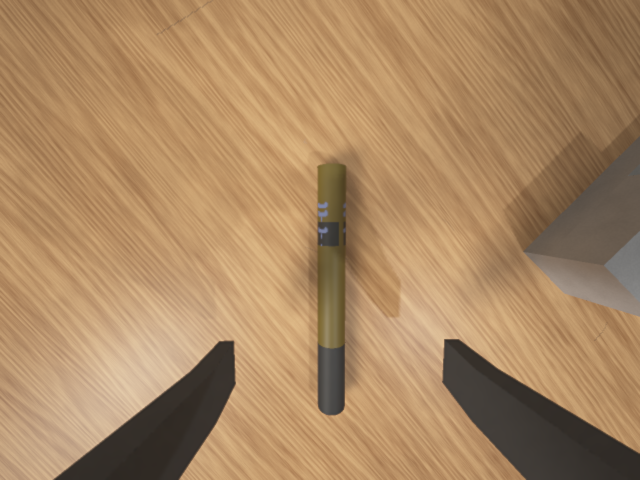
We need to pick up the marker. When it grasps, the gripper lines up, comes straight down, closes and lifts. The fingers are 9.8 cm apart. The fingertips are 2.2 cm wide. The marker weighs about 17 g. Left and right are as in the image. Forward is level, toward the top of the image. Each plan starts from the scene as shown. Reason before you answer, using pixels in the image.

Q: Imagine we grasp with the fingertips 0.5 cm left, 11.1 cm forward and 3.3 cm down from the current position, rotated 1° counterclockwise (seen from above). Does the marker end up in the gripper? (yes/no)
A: Open fingertips: (239, 141) and (414, 139)
Their height above the table: 0.4 cm
Way in: clear.
Between the pads: nothing. They close 0.4 cm to the side of it.
Answer: no

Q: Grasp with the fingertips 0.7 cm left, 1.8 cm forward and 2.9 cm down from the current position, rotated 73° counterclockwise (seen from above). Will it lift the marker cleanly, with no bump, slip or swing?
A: Open fingertips: (299, 380) and (349, 223)
Their height above the table: 0.8 cm
Way in: a finger hits the marker at (332, 213).
Answer: No.

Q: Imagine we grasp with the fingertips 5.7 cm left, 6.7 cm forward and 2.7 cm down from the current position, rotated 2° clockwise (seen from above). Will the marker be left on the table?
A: Open fingertips: (143, 215) and (321, 221)
Their height above the table: 0.9 cm
Way in: a finger hits the marker at (332, 242).
Answer: Yes

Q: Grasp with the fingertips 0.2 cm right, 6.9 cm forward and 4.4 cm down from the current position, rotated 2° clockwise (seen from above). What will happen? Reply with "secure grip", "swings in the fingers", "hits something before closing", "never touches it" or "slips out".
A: Open fingertips: (258, 213) and (416, 218)
Their height above the table: -0.7 cm
Way in: a finger hits the table at (255, 195).
Answer: hits something before closing
